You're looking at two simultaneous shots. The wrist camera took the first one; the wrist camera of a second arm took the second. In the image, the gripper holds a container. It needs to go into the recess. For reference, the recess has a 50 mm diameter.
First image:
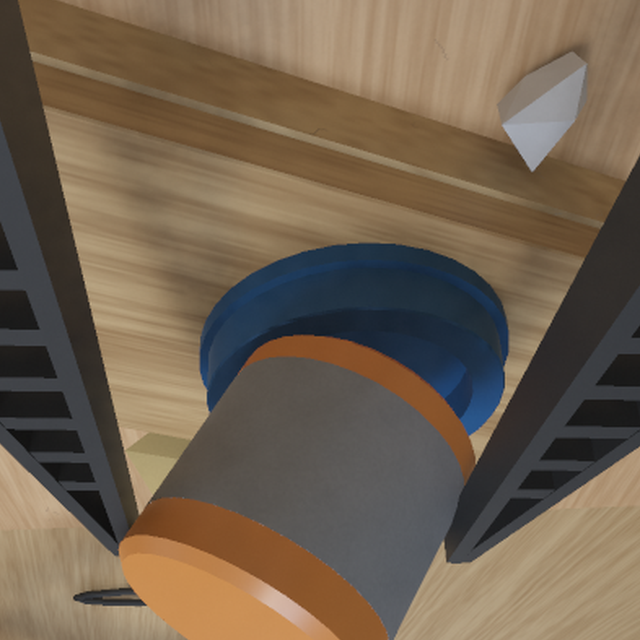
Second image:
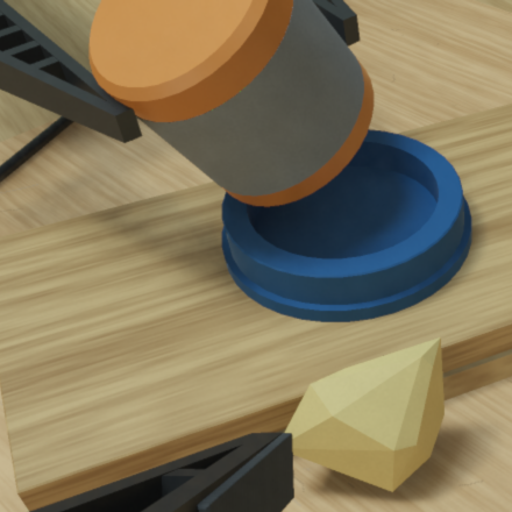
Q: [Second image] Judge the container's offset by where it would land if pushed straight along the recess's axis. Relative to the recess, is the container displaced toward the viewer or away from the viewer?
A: Away from the viewer
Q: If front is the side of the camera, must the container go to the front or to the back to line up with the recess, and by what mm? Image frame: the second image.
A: To the front, 12.2 mm.
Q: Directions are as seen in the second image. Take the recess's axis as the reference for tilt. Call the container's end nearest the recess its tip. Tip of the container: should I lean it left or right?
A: Left.
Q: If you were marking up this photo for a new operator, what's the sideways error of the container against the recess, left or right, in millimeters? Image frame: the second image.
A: Left, 9.1 mm
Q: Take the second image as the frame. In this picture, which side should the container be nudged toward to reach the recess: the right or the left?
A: It should be nudged toward the right.
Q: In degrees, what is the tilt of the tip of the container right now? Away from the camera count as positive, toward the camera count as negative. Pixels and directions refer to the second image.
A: +15°
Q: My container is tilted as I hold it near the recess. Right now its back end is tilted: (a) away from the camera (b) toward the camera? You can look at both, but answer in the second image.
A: b
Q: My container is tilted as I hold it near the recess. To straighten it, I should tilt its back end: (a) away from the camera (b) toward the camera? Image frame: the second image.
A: a
